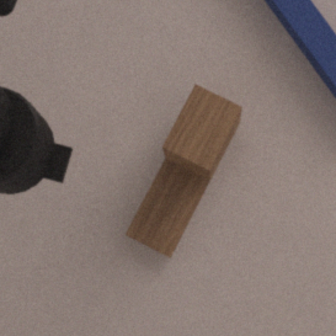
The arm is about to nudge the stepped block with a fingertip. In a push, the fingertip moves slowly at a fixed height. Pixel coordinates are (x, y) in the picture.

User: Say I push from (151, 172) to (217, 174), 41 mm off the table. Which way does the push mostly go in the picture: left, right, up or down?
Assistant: right

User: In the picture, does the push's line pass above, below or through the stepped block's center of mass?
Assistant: Below it

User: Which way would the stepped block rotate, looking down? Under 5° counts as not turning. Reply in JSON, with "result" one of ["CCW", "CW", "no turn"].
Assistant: {"result": "CCW"}
